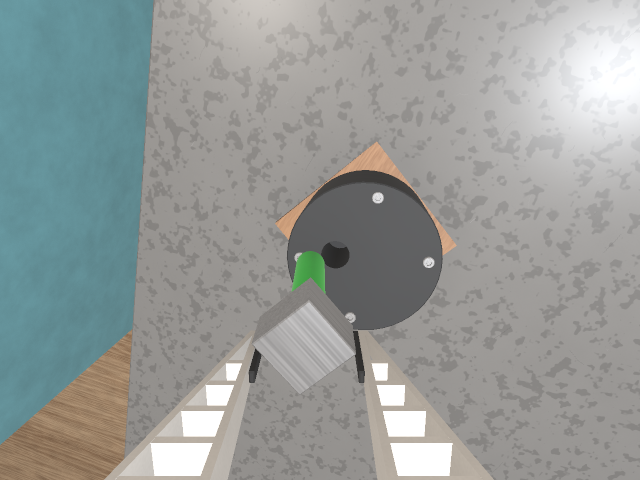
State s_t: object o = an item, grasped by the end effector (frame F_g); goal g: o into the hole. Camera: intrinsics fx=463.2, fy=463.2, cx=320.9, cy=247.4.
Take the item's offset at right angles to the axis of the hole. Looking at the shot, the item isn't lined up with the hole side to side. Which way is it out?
Left

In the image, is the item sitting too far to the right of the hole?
No

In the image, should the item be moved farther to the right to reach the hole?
Yes

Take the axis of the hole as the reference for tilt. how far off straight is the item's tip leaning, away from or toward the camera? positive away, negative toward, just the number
+2°

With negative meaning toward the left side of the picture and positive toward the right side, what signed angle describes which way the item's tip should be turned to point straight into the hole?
+5°

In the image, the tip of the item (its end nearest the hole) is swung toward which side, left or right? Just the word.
left

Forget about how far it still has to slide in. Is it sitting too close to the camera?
No
